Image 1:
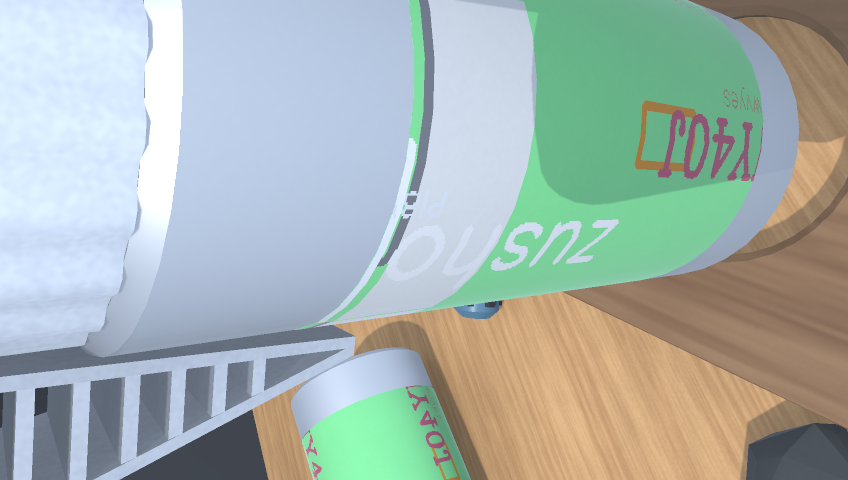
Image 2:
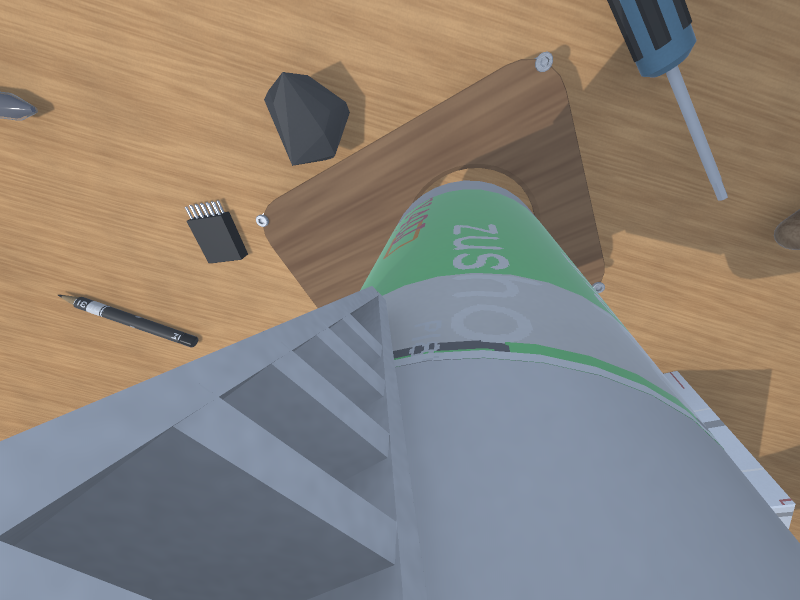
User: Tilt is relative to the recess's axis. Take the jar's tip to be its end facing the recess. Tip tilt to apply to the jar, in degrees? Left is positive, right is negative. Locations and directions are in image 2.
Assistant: +2°
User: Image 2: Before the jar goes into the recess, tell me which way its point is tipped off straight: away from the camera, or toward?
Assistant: Away
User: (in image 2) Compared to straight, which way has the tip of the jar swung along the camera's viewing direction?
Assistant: Away from the camera
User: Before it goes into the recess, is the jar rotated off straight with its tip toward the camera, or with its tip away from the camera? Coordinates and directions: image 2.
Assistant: It's rotated with its tip away from the camera.
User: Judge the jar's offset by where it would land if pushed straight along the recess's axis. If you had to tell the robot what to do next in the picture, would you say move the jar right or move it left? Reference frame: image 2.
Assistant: I'd say move it right.
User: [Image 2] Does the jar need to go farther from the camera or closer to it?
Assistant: Farther from the camera, by 4.2 mm.
